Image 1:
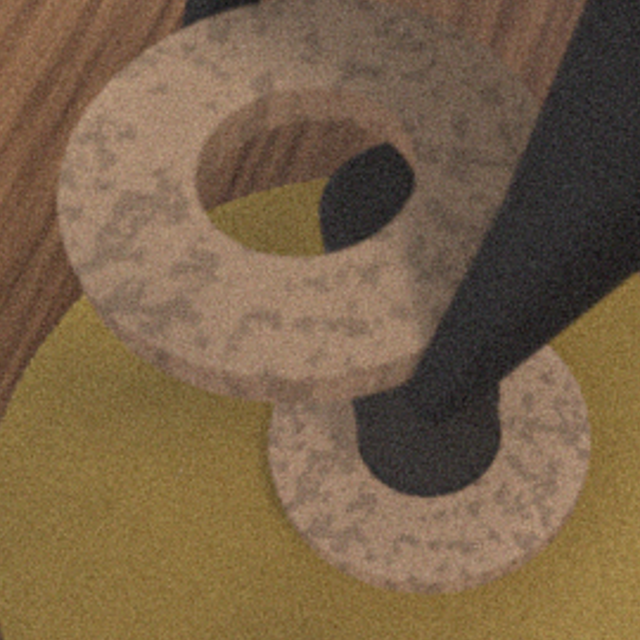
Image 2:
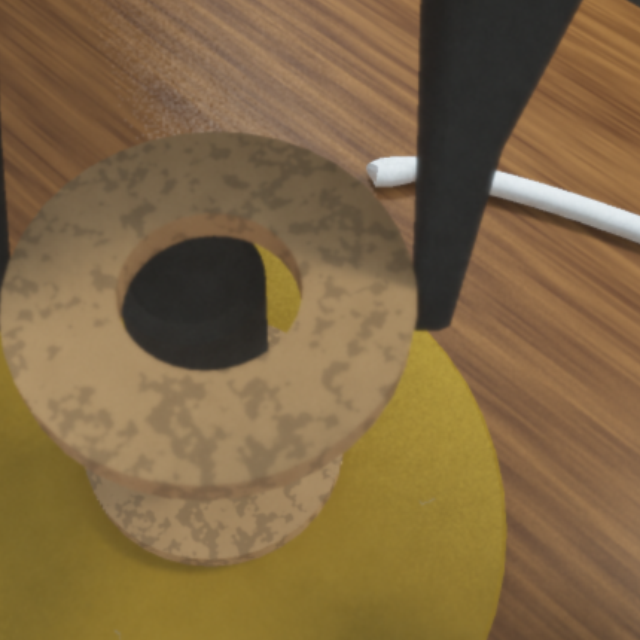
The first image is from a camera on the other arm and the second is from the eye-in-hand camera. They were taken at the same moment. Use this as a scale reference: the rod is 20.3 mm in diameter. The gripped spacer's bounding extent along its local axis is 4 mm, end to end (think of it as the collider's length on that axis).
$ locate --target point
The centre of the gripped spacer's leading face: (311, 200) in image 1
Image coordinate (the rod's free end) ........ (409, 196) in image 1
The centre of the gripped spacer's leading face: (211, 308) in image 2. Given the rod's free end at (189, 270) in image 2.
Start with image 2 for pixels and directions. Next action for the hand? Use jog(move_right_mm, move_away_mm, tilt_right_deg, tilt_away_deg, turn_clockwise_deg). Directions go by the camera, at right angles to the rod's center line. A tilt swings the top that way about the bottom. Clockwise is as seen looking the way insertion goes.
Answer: jog(-2.1, 12.8, 0, -1, 0)
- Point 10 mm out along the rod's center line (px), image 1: (403, 130)
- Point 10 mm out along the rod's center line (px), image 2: (182, 227)
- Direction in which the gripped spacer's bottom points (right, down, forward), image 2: [0.00, 0.54, 0.84]
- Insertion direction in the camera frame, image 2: [0.00, 0.53, 0.85]
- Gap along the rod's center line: 10.9 mm
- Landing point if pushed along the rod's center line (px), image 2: (217, 352)
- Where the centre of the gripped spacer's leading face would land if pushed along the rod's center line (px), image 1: (324, 268)
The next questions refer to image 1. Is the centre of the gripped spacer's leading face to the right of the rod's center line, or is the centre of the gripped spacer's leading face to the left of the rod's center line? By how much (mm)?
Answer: Left, 10.0 mm
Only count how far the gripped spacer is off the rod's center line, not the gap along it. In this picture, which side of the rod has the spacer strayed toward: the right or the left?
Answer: It has strayed toward the left.
